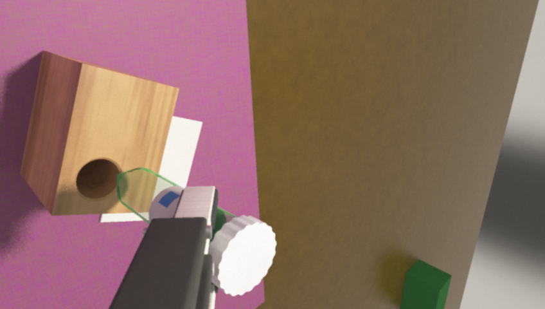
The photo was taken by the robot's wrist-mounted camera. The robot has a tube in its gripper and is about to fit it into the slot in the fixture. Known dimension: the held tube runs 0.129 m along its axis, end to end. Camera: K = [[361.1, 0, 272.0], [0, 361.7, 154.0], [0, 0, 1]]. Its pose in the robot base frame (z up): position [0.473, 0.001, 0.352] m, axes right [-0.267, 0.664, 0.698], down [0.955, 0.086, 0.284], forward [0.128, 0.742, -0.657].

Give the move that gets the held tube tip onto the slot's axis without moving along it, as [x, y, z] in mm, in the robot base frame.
[3.2, -12.9, 0.0]

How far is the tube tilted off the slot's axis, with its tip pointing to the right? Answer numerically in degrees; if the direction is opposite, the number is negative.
-1

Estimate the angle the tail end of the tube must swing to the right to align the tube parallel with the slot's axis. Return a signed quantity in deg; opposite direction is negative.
-1

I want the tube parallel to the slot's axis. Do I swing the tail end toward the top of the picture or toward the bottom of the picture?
Down

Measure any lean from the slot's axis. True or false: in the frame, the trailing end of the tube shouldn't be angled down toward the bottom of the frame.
False

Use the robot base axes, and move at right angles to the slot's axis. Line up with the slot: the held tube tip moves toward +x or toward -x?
+x

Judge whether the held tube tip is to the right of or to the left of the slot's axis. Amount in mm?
Right, 13.2 mm

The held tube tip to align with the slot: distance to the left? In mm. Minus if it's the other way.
13.2

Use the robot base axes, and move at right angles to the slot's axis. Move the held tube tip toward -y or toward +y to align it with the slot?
-y

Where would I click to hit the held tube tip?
(121,177)

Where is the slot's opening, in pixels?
(99,179)

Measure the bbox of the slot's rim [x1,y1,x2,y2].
[76, 159, 120, 199]

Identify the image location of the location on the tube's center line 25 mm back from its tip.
(139,188)

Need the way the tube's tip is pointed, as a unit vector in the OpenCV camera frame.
[-0.71, -0.23, 0.67]

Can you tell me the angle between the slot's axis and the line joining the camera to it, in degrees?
29°

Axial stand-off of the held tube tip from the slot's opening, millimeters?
3.2 mm

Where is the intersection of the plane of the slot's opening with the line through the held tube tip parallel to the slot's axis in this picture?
(119,175)
